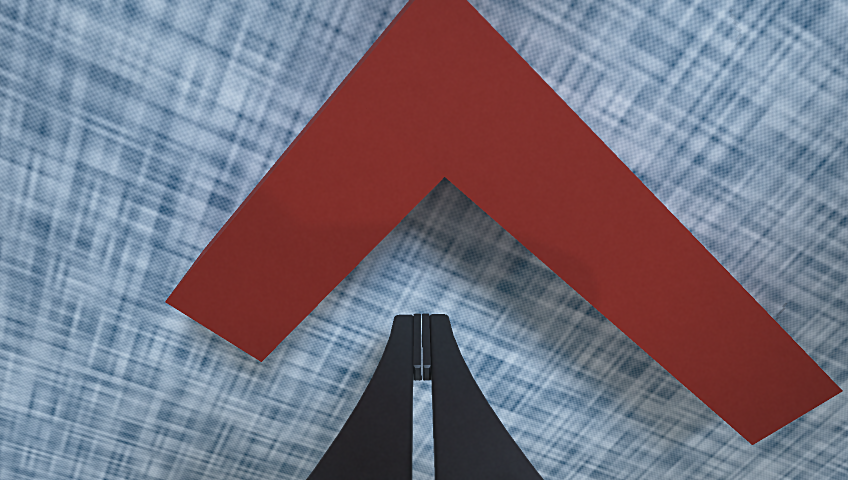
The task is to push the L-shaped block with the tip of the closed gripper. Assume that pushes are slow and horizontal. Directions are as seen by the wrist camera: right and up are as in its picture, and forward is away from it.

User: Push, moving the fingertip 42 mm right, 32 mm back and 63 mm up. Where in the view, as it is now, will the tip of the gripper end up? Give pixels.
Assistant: (640, 12)

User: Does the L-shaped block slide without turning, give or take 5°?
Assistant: No
